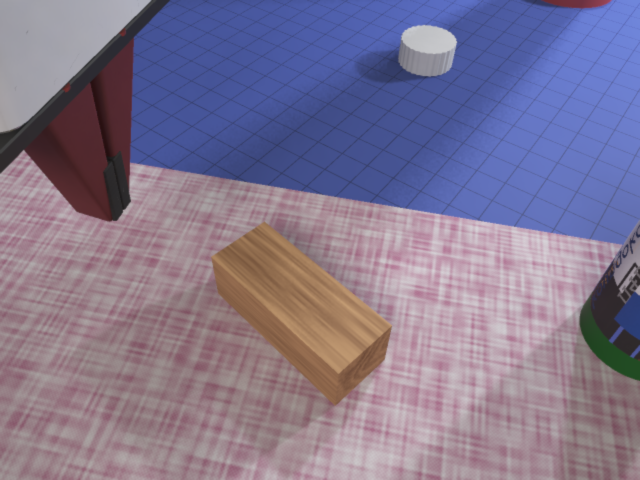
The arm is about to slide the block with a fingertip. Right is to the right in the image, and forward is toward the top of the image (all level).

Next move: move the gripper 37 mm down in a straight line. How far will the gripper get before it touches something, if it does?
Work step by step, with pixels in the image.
Path of the gripper's tip: (103, 205) to (124, 261)
Height above the table: 74 mm to 37 mm
Nothing is in the way.
Answer: All the way
